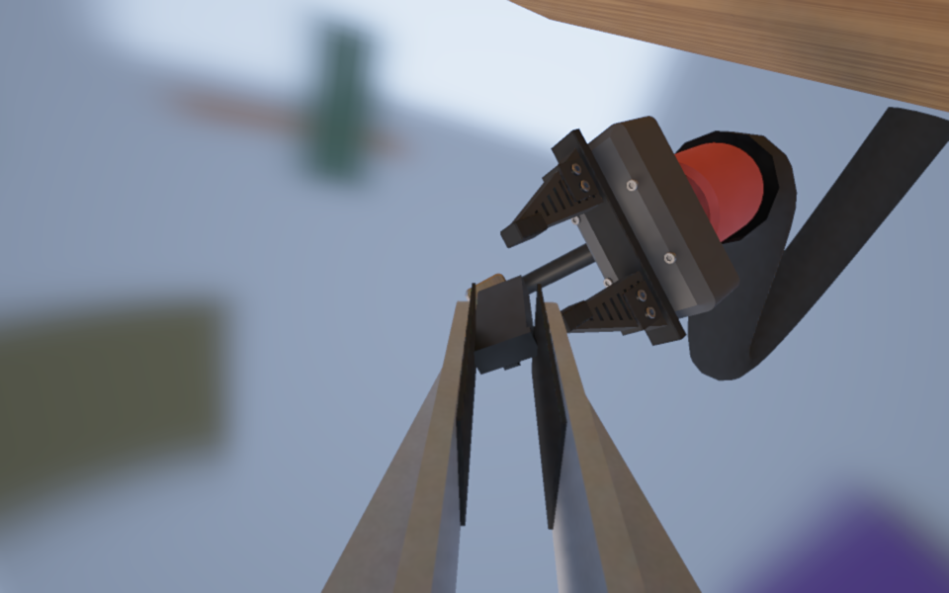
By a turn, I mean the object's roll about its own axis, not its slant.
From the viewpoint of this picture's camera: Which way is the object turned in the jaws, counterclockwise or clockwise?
Counterclockwise
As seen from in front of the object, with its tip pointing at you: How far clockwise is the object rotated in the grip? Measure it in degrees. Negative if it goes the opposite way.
25
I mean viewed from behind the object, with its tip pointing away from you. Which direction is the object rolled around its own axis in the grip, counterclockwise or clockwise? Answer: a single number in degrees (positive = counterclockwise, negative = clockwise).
25
